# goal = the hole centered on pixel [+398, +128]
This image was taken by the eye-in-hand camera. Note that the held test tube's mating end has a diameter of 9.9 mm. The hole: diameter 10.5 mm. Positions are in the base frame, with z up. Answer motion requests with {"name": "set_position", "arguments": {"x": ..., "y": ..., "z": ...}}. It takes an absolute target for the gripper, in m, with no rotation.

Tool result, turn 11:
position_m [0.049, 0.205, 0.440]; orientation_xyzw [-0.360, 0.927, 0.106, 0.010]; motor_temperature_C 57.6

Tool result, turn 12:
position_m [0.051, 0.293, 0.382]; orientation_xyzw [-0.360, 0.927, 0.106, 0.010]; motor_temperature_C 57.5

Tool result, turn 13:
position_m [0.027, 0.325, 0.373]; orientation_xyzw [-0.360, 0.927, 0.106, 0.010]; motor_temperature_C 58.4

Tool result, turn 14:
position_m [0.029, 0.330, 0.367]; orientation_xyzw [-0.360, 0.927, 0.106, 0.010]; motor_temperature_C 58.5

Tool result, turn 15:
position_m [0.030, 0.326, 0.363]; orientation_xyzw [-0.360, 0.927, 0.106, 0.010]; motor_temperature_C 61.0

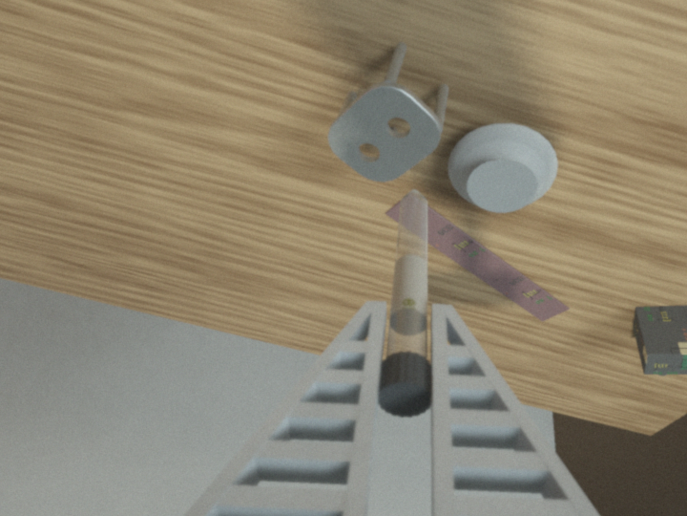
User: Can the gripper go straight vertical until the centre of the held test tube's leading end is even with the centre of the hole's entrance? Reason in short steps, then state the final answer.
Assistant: Now at [0.030, 0.326, 0.363]
Move by [0.000, 0.000, -0.036]
x: 0.030 + 0.000 = 0.030
y: 0.326 + 0.000 = 0.326
z: 0.363 - 0.036 = 0.327
Answer: {"name": "set_position", "arguments": {"x": 0.030, "y": 0.326, "z": 0.327}}
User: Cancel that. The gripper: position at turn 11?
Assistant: [0.049, 0.205, 0.440]
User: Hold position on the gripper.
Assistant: {"name": "set_position", "arguments": {"x": 0.030, "y": 0.326, "z": 0.363}}
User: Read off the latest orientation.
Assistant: [-0.360, 0.927, 0.106, 0.010]
